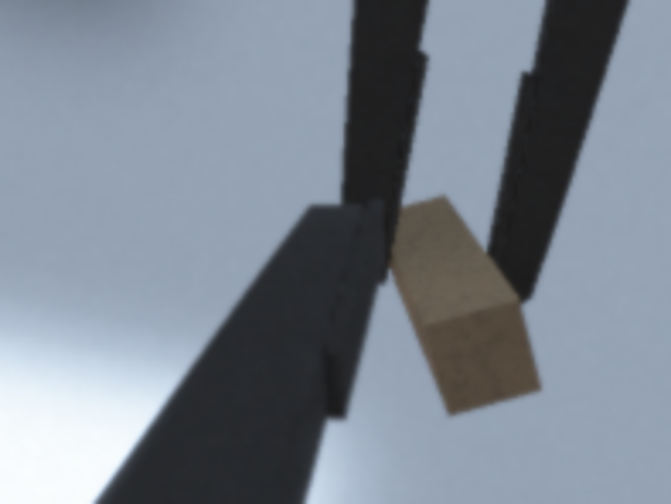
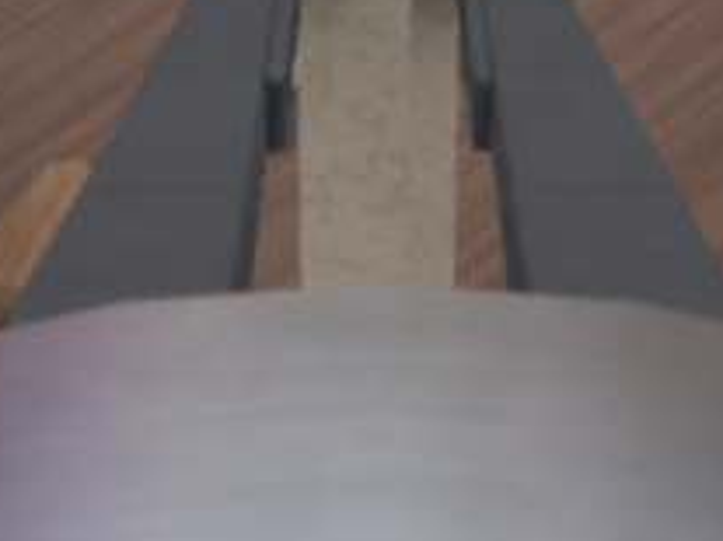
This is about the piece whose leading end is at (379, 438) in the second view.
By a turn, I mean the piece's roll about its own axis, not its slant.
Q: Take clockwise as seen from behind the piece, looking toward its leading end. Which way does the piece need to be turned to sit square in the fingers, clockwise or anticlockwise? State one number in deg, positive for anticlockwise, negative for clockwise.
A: 25
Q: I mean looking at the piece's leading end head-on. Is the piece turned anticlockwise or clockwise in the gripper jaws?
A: Anticlockwise
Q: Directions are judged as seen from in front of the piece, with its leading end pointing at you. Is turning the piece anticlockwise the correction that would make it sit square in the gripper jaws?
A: No
